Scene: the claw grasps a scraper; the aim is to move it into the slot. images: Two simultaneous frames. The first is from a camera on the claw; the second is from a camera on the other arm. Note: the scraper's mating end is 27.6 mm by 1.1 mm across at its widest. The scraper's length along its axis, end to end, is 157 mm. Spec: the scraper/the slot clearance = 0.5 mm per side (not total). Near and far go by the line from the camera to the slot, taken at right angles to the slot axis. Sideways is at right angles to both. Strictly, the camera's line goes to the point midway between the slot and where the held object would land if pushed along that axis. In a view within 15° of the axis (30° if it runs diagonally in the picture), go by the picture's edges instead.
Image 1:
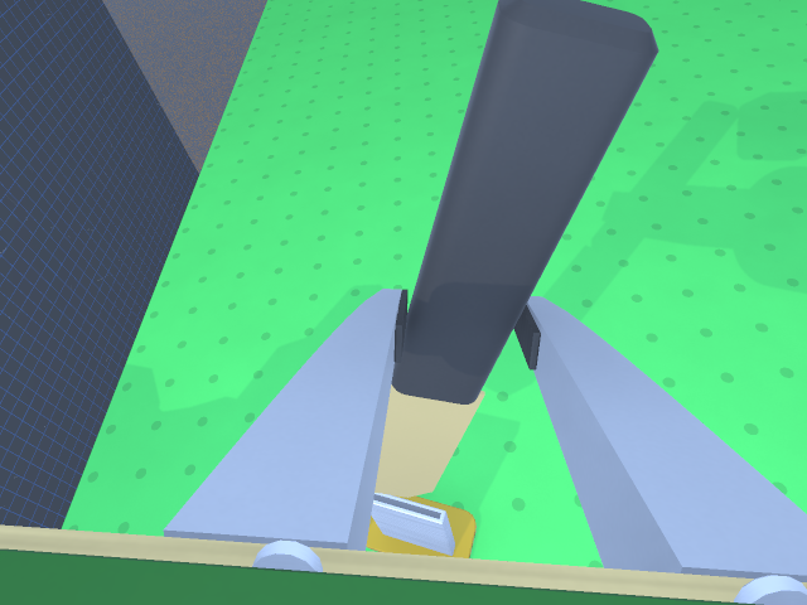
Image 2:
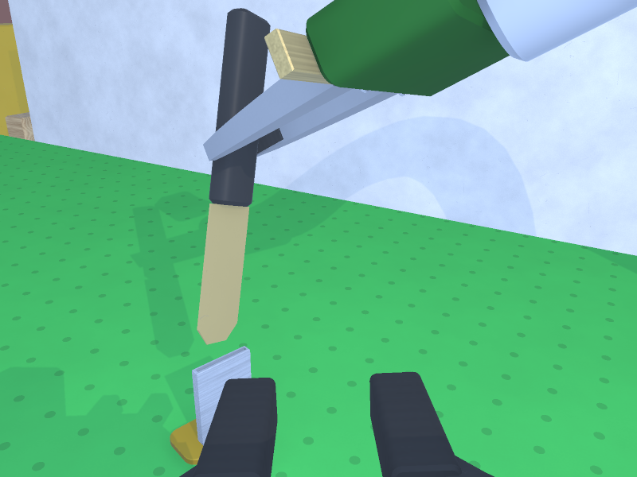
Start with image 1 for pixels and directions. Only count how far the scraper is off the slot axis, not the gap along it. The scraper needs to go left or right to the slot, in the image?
Right
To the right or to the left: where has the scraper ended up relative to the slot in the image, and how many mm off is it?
To the left, 2.6 mm
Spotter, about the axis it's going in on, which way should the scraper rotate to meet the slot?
Clockwise
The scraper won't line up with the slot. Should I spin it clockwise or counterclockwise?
Spin it 14° clockwise.
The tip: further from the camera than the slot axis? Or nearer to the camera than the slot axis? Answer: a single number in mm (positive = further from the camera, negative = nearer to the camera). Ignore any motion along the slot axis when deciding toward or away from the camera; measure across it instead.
1.5
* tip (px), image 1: [389, 494]
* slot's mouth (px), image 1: [402, 505]
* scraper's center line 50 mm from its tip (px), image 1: [419, 419]
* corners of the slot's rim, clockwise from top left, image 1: [367, 491], [441, 513], [439, 519], [365, 497]
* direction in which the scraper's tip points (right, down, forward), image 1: [-0.19, 0.68, 0.71]
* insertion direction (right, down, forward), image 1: [0.16, 0.63, 0.76]
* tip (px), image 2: [216, 342]
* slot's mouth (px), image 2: [221, 359]
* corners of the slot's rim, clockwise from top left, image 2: [195, 369], [243, 347], [246, 349], [197, 371]
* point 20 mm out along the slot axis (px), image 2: [219, 325]
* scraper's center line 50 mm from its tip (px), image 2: [226, 240]
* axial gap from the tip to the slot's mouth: 11.8 mm
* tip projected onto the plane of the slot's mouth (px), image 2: [217, 362]
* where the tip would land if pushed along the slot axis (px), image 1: [394, 505]
